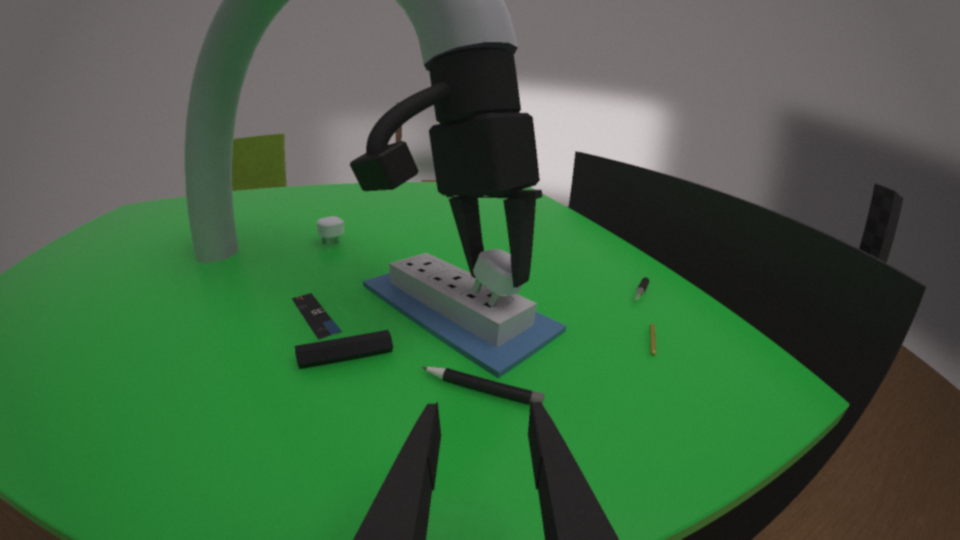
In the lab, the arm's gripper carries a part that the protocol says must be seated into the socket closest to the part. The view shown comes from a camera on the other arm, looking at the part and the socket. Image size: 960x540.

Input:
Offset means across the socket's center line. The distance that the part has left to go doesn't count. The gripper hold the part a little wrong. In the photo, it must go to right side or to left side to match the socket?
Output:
Left side
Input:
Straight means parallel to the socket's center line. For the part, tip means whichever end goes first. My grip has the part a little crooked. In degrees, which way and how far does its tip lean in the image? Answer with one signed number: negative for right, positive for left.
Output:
16.4°
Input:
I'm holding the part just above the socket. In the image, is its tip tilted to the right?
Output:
No
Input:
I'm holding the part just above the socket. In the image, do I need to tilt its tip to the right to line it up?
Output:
Yes
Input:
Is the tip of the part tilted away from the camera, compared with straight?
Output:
Yes
